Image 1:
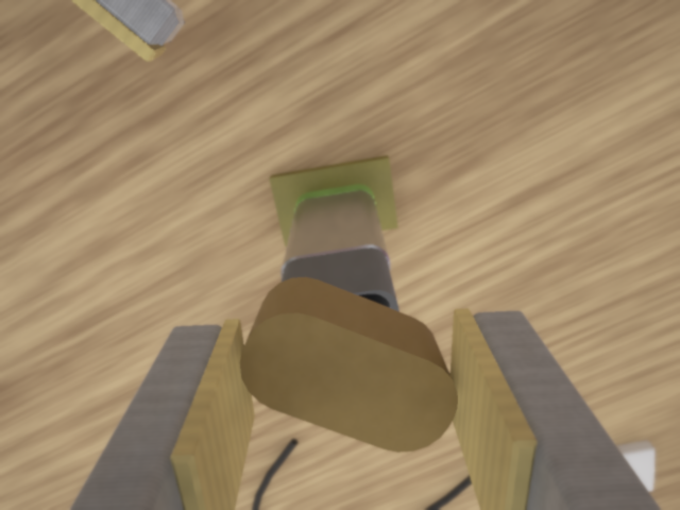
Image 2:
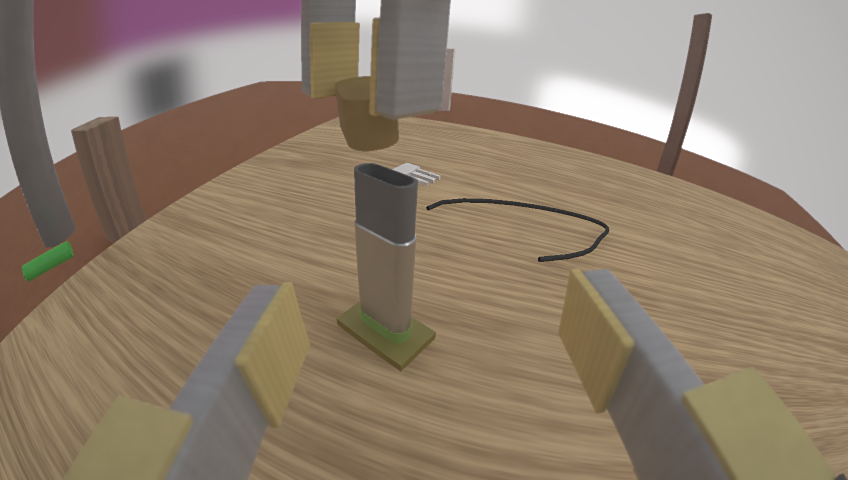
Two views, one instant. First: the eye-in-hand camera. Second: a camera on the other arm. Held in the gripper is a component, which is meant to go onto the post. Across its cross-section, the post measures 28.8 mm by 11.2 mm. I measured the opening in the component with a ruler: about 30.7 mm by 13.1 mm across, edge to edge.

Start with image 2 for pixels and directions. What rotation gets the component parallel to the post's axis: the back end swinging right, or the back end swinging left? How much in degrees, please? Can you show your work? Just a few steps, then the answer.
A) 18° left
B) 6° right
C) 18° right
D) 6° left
Leading end at [367, 131]
10 mm back along its center line: [364, 105]
If it were straight, that would be at [367, 104]
The difference has a component of 2.9 px left
At about 2.92 px/mm, that's 2.9 / 2.92 = 1.0 mm
Its back end leans asin(1.0 / 10) = 6° that way, so its leading end points right
=> B
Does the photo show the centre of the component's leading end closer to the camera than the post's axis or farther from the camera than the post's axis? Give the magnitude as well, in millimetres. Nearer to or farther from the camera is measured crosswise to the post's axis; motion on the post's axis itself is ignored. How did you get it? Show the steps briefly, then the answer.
Image 2: leading end at [367, 131], post at [384, 174]
Image 1: leading end at [348, 337], post at [335, 318]
Let g be the gap along the axis, d the offset away from image 2's camera, and s the offset to the right in image 2
s ≈ -6.4 mm
In image 2 it looks 15.1 mm out along the axis: 0.92 g + 0.4 d + 0.01 s = 15.1
In image 1 it looks 2.4 mm across the axis (right is positive): 0.81 d - 0.59 s = 2.4
Solving: g = 17.2 mm, d = -1.7 mm
=> 1.7 mm closer
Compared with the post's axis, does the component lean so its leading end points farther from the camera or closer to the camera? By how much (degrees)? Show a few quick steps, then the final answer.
If it were straight, the component would be seen about 74° from end-on
It's seen about 69° from end-on
Its back end leans 74 - 69 = 5° closer to the camera, so its leading end points farther from the camera
=> 5° farther
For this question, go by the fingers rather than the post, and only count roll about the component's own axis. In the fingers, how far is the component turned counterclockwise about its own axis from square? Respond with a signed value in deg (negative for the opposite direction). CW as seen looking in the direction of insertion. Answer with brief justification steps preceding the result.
Across its leading end, its midline runs from [343, 136] to [390, 127]
Square in the fingers, that would run from [347, 139] to [386, 124]
So it's rolled about 25° clockwise
=> -25
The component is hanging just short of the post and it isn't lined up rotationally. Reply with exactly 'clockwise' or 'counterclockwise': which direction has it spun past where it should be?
clockwise
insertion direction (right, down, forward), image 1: [-0.01, -0.40, 0.92]
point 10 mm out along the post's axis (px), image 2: [385, 149]
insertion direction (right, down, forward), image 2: [-0.07, 0.83, 0.56]
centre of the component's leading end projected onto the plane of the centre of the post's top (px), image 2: [367, 176]
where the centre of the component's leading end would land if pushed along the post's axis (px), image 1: [346, 293]
